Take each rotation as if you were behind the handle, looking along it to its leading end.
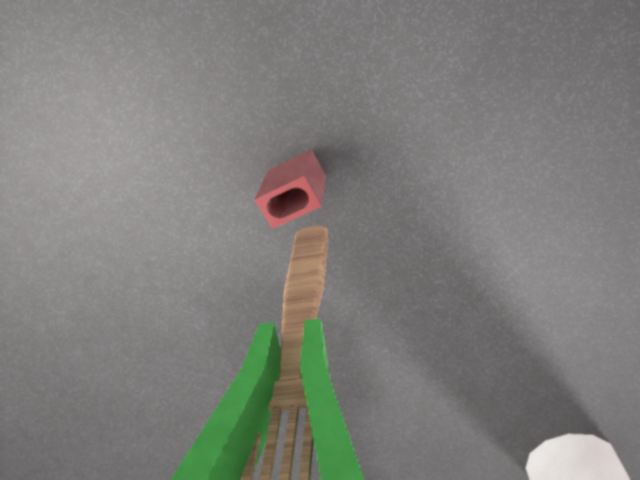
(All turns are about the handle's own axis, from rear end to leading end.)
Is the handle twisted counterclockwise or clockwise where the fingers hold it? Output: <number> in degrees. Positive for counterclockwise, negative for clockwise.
5
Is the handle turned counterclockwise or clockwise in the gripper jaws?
counterclockwise
